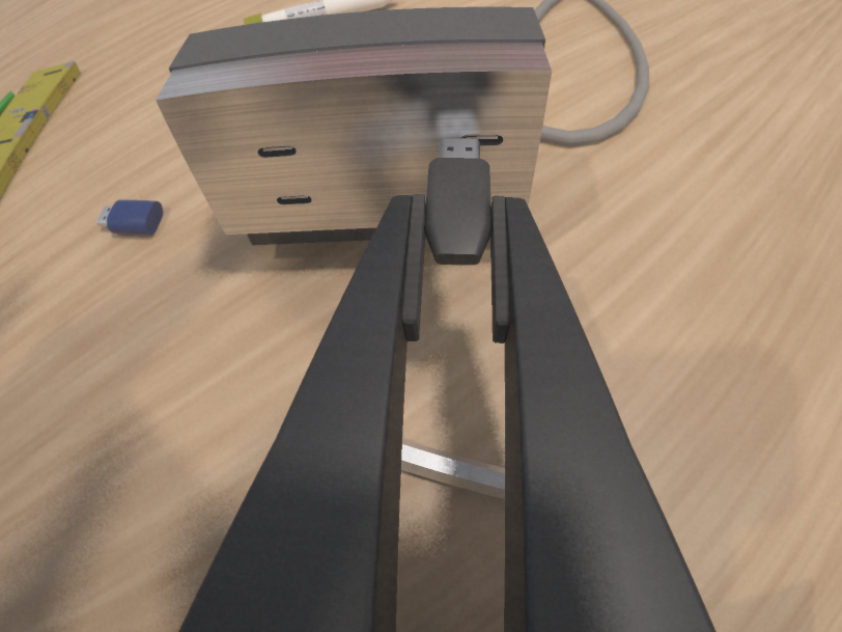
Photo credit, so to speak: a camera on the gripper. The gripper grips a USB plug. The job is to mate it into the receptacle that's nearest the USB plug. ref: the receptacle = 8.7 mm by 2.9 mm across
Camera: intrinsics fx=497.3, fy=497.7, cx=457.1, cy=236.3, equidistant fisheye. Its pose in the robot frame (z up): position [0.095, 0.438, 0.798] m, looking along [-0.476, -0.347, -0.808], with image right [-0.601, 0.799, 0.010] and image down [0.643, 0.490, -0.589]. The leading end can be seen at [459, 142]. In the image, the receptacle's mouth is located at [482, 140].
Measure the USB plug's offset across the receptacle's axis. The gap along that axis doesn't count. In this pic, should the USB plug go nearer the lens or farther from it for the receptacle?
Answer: Farther
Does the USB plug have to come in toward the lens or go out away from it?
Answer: out
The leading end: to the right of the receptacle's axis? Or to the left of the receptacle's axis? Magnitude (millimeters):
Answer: left, 4.7 mm
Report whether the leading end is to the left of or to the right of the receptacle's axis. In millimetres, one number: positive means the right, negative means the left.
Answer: -4.7
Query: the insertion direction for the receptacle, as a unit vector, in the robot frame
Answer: [-0.76, -0.65, 0.00]
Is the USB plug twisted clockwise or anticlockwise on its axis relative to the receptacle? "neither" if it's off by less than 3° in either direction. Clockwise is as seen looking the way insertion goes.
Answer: neither
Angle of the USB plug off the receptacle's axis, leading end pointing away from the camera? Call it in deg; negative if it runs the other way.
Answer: 0.0
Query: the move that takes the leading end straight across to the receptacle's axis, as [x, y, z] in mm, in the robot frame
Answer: [-3.1, 3.6, -0.1]
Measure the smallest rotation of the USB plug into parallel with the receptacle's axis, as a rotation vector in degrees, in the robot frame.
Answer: [0, 0, 4]
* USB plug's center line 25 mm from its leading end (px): [457, 241]
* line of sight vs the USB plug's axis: 43.6°
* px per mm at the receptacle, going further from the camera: 3.5
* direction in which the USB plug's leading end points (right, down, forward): [0.02, -0.81, 0.58]
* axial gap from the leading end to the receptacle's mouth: 0.5 mm
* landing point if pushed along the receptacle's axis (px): [459, 140]
